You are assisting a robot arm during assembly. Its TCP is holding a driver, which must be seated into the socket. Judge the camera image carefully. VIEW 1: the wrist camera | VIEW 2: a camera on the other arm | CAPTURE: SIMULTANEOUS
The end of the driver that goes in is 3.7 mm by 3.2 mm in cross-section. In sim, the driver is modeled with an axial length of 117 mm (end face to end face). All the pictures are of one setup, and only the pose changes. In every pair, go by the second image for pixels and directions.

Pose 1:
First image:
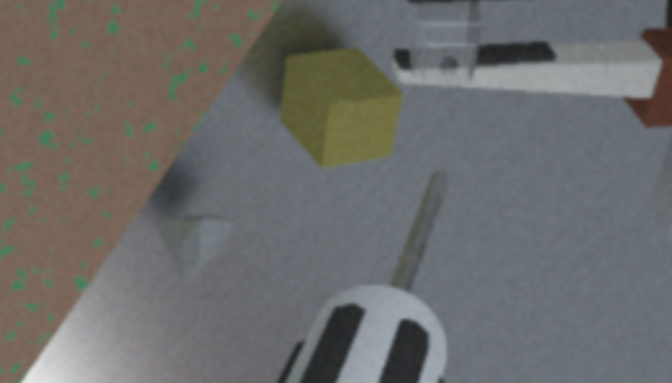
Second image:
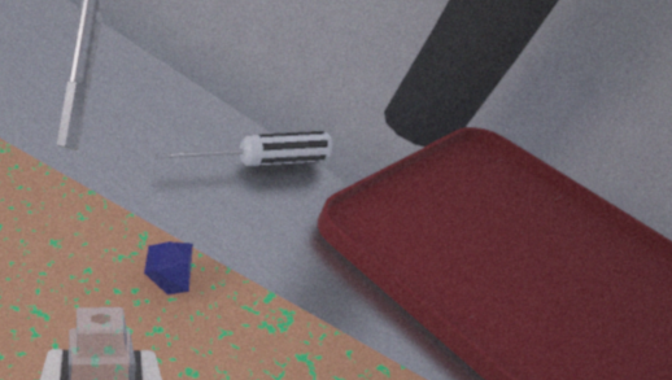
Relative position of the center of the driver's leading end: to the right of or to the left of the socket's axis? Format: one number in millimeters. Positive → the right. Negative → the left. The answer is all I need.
-5.4

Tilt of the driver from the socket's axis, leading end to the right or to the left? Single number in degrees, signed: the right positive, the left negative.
-11

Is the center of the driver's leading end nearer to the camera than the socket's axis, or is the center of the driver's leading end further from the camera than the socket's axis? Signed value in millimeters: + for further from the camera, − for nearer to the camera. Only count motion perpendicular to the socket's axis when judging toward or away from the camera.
3.2

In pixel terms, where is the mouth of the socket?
(100, 318)

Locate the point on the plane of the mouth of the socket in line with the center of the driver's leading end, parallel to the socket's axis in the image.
(71, 310)

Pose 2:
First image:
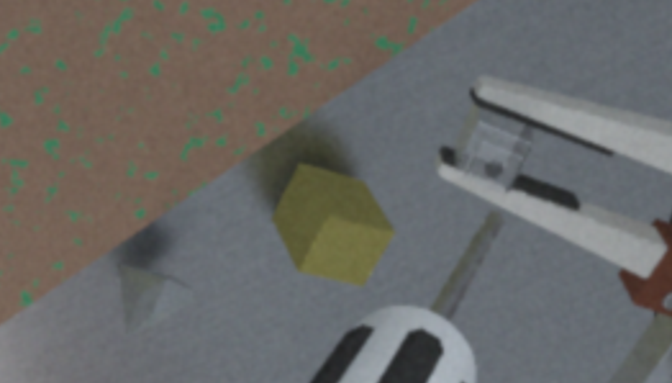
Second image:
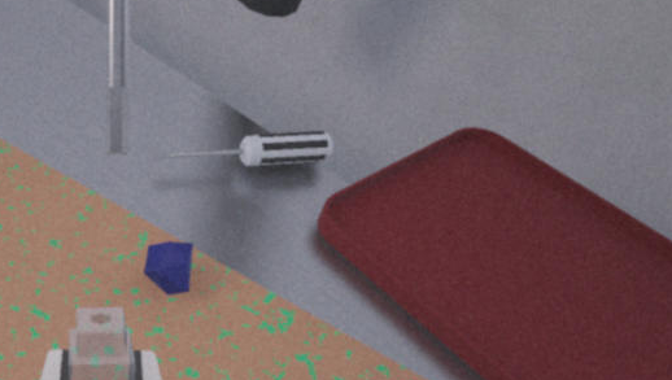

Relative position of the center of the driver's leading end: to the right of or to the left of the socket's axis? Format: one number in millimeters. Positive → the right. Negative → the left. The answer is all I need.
2.6

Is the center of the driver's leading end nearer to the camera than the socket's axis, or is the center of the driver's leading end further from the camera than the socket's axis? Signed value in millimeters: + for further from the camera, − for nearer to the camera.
1.3

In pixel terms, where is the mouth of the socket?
(100, 318)

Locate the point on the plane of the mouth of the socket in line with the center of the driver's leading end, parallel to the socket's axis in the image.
(115, 315)

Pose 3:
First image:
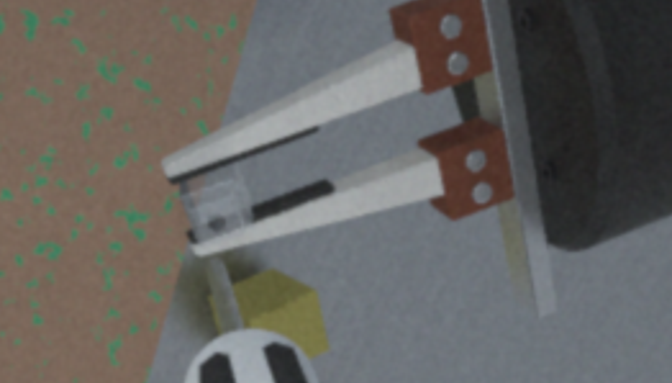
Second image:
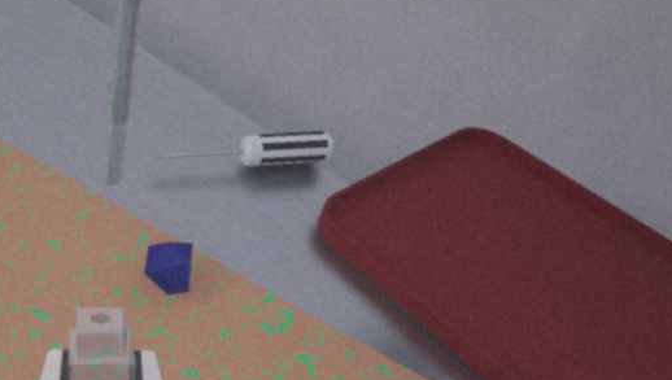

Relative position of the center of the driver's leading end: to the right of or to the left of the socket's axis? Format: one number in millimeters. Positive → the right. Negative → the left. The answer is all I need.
1.4

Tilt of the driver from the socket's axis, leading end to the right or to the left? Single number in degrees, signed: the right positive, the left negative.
-6

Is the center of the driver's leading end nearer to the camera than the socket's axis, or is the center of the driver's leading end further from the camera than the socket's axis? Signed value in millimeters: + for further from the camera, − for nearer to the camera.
0.1

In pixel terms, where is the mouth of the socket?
(100, 318)

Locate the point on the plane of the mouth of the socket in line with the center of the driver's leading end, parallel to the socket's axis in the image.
(108, 318)

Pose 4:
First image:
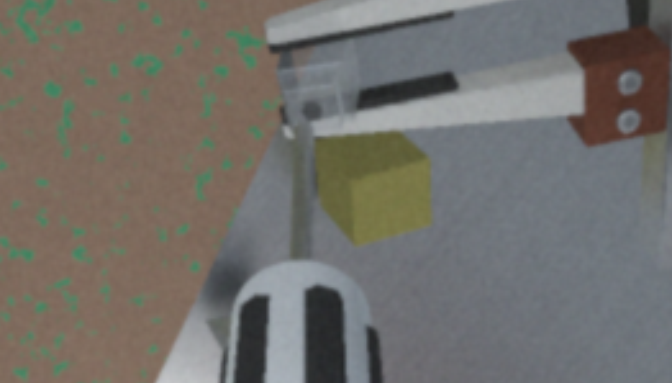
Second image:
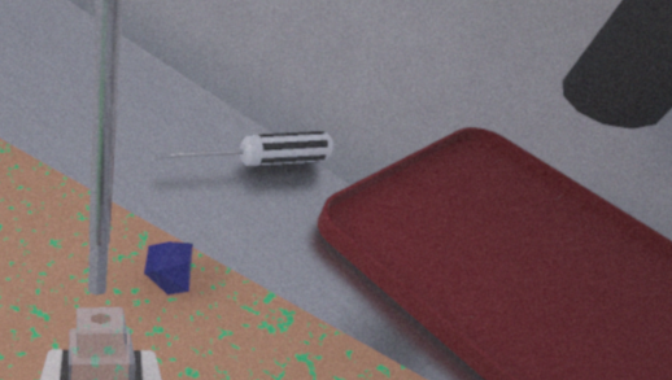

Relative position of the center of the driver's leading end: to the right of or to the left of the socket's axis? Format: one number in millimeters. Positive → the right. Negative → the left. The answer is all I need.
-0.6

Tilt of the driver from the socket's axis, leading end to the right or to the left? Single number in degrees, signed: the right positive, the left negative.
-2

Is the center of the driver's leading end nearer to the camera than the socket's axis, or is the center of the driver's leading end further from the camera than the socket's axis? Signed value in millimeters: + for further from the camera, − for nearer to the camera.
1.1

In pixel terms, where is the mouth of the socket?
(100, 318)

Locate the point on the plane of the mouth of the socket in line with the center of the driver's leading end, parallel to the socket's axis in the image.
(97, 315)

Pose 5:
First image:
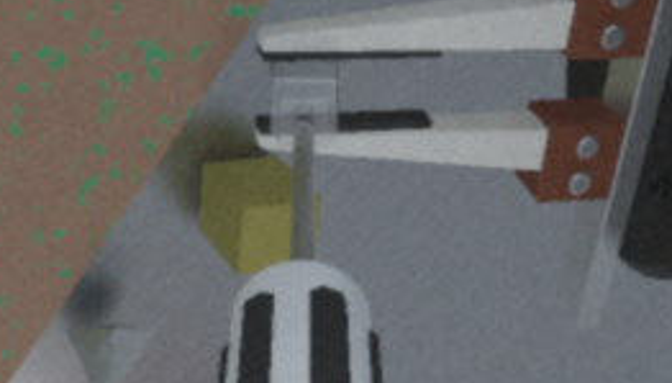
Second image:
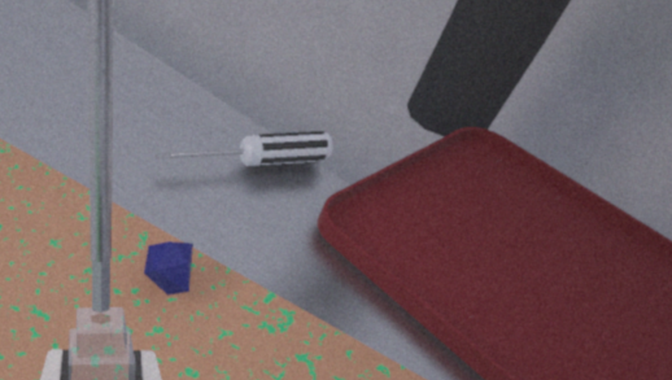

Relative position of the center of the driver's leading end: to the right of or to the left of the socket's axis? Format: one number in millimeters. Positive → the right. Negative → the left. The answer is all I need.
0.0

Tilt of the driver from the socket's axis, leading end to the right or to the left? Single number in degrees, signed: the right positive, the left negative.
0

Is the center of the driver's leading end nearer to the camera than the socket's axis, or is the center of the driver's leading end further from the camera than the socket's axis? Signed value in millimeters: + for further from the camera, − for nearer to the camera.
0.0

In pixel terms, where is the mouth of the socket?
(100, 318)

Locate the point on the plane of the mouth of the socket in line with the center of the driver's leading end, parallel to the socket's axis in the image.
(100, 318)

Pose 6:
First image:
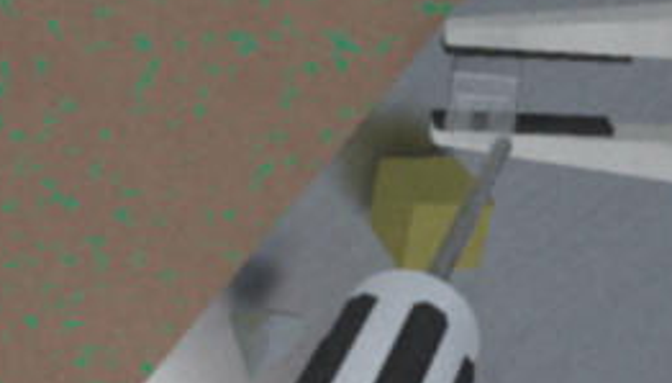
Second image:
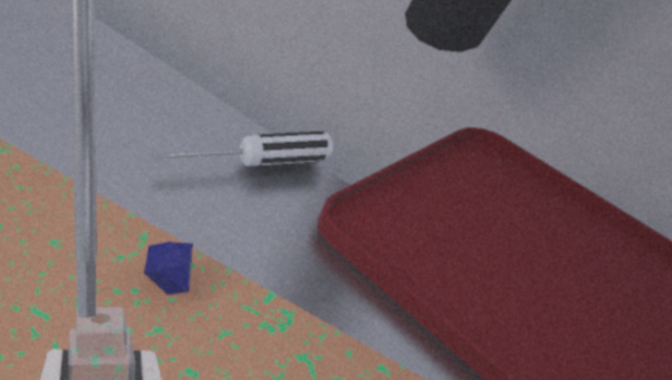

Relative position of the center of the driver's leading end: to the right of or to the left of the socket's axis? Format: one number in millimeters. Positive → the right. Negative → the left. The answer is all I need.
-2.4

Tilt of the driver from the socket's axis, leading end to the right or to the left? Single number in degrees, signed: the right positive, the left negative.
0

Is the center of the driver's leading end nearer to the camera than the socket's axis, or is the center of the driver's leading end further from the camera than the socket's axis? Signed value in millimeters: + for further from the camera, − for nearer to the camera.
-4.6

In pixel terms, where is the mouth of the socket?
(100, 318)

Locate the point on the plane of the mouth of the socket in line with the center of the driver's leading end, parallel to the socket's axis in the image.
(87, 331)
